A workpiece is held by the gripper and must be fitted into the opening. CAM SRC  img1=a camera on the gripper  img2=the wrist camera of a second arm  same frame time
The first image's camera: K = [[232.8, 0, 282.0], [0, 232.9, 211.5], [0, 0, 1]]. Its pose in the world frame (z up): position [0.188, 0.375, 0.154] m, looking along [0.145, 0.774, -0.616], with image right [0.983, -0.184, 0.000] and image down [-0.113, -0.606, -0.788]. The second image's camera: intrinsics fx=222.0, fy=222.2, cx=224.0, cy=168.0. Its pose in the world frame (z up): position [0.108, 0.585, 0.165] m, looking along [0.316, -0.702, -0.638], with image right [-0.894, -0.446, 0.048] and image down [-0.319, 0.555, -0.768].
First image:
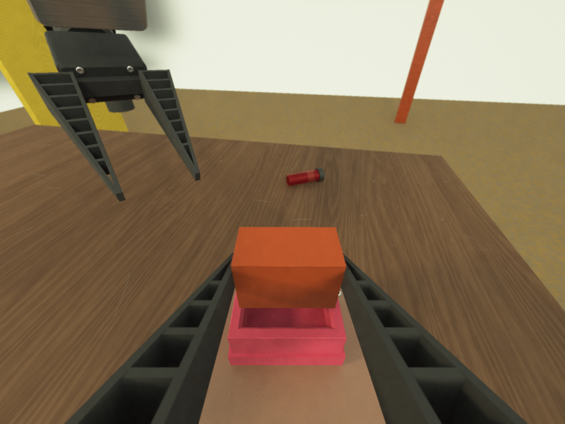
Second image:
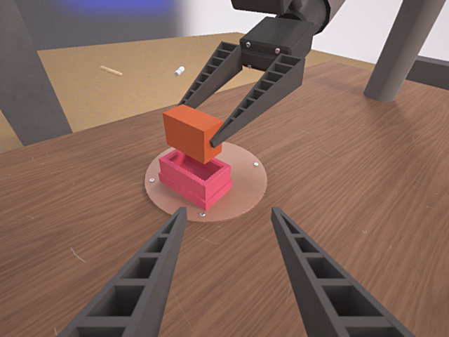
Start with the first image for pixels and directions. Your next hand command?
It's lined up and straight, so guide it straight in.
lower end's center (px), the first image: [286, 287]
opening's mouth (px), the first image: [286, 303]
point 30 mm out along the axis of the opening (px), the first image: [287, 270]
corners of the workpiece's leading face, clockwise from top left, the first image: [245, 268], [327, 269], [335, 308], [239, 308]
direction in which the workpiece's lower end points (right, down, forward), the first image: [0.00, 0.79, 0.61]
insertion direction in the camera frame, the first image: [0.00, 0.79, 0.62]
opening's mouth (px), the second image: [194, 162]
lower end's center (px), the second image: [193, 148]
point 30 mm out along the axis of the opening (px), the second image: [193, 135]
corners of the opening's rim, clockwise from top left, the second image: [167, 158], [185, 147], [221, 166], [204, 179]
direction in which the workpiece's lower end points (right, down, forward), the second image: [-0.04, 0.77, 0.64]
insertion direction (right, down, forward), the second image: [-0.05, 0.77, 0.64]
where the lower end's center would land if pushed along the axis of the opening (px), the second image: [194, 162]
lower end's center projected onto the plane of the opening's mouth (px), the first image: [286, 304]
